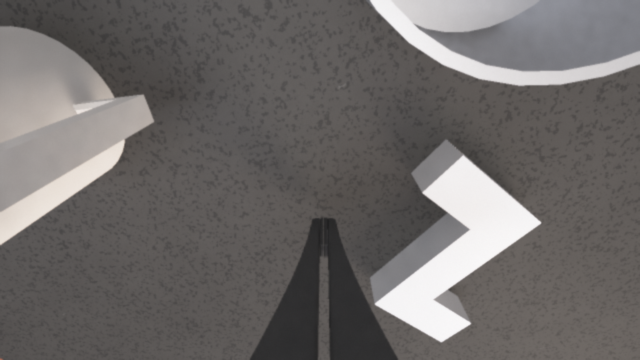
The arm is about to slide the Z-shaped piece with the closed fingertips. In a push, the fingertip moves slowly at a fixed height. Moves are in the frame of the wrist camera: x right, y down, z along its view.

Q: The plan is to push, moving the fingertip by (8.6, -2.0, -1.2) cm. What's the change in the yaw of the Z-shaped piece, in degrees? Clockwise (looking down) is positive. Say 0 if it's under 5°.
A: 25

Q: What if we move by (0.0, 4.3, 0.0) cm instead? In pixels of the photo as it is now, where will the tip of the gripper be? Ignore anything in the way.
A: (323, 298)

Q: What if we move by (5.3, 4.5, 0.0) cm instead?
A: (418, 302)

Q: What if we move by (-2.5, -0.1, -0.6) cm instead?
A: (277, 223)

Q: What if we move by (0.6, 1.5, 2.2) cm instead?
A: (333, 240)

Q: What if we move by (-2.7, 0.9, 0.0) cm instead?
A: (276, 238)

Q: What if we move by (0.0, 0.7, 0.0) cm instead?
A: (323, 235)
